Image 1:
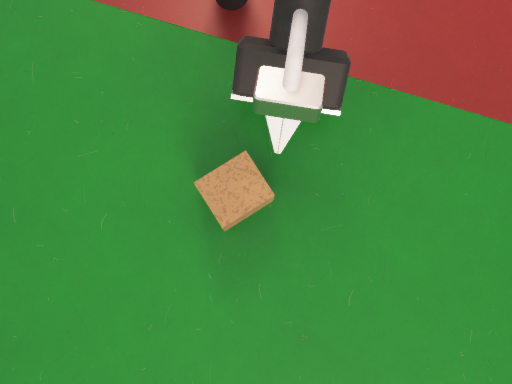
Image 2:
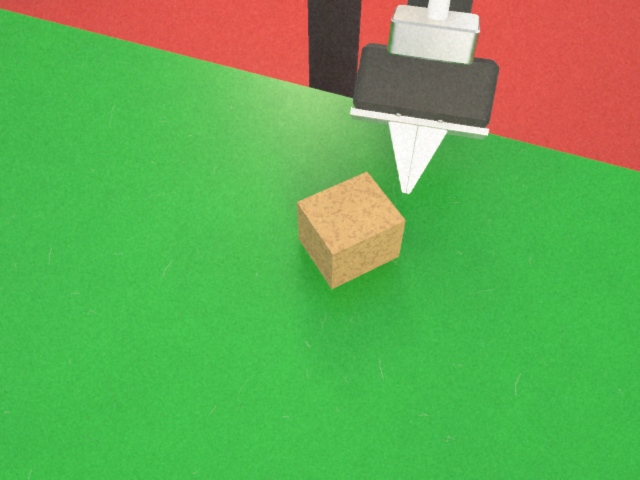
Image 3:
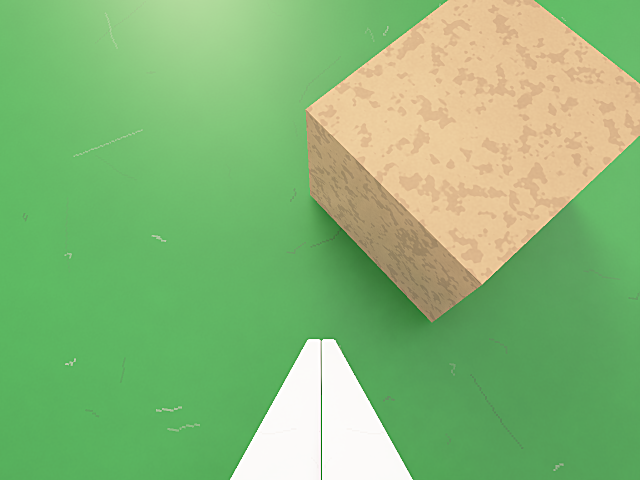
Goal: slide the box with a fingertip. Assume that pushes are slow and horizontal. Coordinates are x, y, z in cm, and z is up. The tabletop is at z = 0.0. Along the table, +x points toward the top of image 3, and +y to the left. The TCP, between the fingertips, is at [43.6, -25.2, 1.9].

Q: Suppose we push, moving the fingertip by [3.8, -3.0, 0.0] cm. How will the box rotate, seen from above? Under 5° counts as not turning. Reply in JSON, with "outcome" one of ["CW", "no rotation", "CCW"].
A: {"outcome": "no rotation"}

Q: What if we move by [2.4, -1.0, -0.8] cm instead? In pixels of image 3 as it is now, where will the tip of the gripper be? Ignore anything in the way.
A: [357, 268]

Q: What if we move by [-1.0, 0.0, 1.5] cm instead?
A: [321, 389]

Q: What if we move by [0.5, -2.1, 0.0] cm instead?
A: [402, 331]
